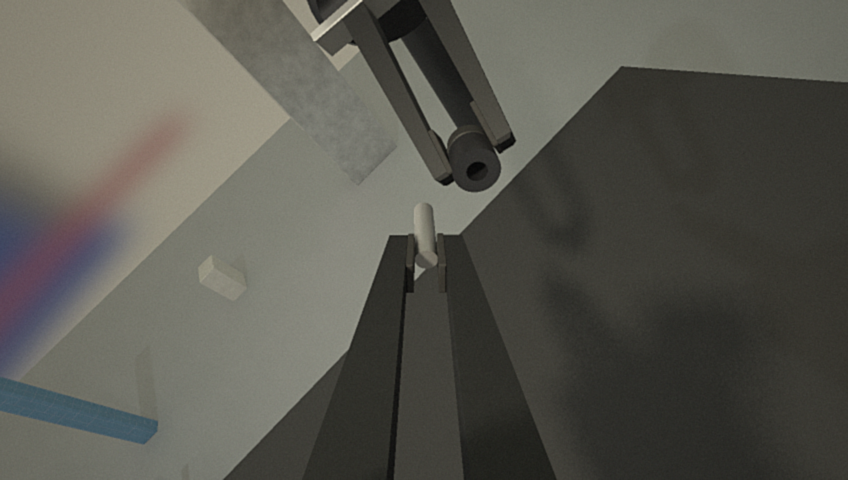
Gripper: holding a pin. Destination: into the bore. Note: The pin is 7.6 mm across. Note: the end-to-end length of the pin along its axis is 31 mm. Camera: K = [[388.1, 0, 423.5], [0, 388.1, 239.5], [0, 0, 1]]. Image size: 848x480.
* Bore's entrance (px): [477, 171]
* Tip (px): [423, 210]
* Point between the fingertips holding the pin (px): [425, 245]
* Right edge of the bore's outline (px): [487, 169]
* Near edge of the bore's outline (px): [475, 161]
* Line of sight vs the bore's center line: 30°
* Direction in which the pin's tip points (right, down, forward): [-0.03, -0.58, 0.81]
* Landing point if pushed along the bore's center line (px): [423, 207]
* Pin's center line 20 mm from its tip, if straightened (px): [426, 242]

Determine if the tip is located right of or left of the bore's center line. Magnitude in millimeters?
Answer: Left, 23 mm

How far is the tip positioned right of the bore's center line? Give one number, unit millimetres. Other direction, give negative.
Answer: -23

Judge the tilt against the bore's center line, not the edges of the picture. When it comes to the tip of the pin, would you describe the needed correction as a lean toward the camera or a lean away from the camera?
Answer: Toward

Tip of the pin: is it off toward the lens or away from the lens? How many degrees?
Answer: Away from the lens, 3°

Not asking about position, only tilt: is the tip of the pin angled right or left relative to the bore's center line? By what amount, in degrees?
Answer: Right, 1°

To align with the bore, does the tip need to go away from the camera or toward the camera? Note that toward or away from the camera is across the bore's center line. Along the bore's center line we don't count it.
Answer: Toward

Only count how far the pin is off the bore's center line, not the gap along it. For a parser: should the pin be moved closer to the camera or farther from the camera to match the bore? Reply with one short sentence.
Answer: It should be moved closer to the camera.
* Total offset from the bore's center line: 26 mm
